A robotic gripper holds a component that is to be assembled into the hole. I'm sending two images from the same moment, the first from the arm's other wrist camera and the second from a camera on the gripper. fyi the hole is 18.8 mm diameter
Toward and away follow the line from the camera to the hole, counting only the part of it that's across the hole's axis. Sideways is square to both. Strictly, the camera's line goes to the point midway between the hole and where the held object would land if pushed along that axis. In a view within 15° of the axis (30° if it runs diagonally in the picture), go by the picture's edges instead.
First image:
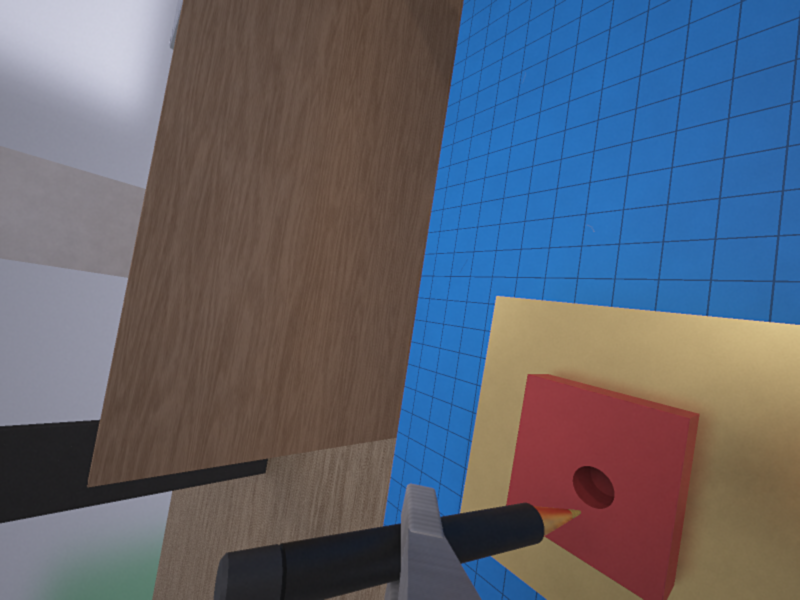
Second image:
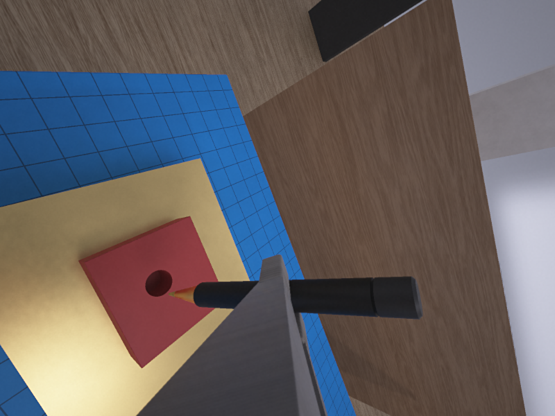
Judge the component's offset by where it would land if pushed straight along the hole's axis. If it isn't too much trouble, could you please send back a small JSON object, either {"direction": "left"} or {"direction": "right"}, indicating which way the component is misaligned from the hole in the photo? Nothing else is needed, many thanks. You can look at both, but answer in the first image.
{"direction": "right"}
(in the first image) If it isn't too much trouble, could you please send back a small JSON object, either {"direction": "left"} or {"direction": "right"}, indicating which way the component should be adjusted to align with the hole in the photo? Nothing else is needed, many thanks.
{"direction": "left"}
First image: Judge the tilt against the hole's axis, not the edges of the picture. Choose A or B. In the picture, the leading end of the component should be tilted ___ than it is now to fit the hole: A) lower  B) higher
B
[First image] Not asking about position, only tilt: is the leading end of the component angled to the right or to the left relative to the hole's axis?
Right
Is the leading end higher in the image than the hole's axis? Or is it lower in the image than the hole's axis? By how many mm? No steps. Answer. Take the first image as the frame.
Lower, 1.7 mm
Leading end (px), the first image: x=579, y=512
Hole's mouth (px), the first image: x=592, y=486
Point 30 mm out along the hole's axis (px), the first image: x=567, y=502
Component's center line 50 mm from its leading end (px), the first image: x=491, y=530
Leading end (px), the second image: x=169, y=294
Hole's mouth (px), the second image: x=159, y=283
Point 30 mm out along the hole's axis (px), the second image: x=176, y=287
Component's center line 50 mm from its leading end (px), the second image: x=228, y=294
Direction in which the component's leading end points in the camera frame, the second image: [-0.83, 0.18, 0.52]
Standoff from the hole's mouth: 32.8 mm
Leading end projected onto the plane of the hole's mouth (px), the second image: x=150, y=287
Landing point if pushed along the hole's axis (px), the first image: x=606, y=493
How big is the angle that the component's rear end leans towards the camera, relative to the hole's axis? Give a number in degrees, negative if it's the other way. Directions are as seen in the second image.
-8
